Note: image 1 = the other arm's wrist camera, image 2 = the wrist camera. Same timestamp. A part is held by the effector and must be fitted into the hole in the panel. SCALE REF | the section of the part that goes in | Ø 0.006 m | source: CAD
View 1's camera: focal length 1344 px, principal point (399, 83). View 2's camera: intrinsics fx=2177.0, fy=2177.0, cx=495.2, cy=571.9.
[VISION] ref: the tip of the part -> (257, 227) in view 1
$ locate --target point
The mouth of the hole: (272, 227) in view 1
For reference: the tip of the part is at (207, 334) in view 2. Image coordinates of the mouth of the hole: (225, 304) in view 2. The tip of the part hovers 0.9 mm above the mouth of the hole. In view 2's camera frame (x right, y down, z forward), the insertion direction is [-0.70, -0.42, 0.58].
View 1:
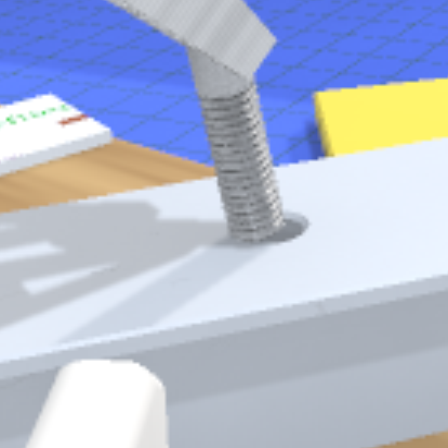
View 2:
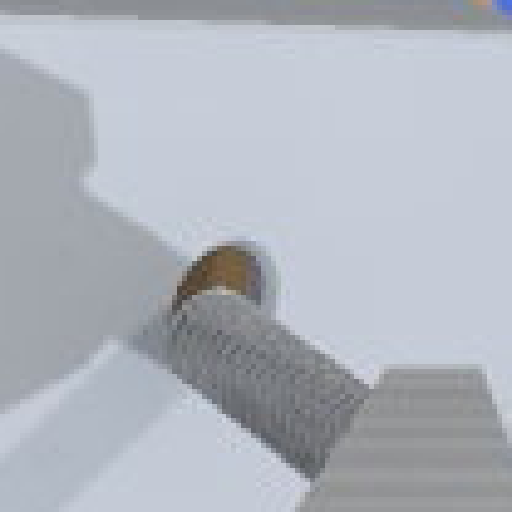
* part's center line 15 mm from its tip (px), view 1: (227, 94)
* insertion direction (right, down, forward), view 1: [0.06, 0.94, 0.34]
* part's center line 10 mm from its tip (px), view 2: (306, 408)
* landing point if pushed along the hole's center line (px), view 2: (197, 328)
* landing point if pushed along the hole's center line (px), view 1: (258, 235)
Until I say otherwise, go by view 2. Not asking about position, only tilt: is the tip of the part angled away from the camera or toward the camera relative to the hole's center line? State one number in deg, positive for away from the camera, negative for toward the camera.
5
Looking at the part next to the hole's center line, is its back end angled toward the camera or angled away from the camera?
toward
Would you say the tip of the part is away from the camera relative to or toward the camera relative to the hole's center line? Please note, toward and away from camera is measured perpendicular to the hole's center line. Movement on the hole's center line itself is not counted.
toward
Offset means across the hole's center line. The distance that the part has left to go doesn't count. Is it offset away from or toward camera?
Toward
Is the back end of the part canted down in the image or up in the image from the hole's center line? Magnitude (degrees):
down, 5°
